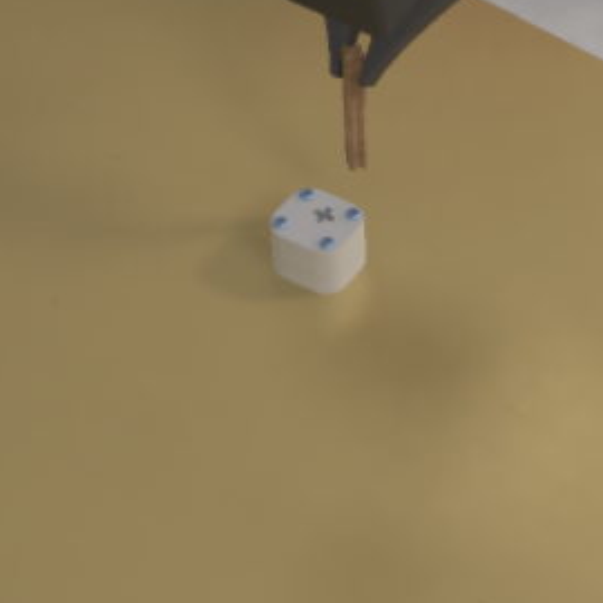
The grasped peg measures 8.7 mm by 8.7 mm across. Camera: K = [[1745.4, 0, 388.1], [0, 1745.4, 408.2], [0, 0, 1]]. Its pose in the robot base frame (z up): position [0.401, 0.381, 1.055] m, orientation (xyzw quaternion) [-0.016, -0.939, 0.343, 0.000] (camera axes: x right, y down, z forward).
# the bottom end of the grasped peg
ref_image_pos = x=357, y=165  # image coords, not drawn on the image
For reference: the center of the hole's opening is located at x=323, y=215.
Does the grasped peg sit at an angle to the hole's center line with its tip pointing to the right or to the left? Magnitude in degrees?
Right, 0.2°

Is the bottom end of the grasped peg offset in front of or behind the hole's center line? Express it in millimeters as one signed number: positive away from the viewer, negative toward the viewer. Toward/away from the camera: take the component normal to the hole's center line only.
21.2

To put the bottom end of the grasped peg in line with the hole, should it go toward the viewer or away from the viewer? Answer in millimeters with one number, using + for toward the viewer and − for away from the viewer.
21.2

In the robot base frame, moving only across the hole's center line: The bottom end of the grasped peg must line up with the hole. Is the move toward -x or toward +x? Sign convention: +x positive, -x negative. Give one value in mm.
13.7

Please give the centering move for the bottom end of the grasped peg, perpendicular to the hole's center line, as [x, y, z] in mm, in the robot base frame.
[13.7, 21.4, 0.0]

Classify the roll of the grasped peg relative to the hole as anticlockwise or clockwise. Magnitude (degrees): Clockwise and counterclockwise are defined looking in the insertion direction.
Unclear from this view: probably between 26.0° clockwise and 7.0° anticlockwise. A closer look or another angle would help.

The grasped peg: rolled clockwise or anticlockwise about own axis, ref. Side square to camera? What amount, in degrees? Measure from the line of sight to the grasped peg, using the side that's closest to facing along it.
Can't tell exactly from this view: probably between 49.0° clockwise and 15.0° clockwise. I'd look again from closer, or from another side.

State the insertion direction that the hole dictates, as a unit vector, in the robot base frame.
[0.00, 0.00, -1.00]
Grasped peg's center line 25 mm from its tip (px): x=355, y=115
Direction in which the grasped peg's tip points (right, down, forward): [0.01, 0.65, 0.76]
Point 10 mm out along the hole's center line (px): x=322, y=196
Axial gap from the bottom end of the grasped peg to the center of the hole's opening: 6.1 mm
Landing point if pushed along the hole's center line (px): x=357, y=176
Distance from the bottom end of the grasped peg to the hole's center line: 25.4 mm
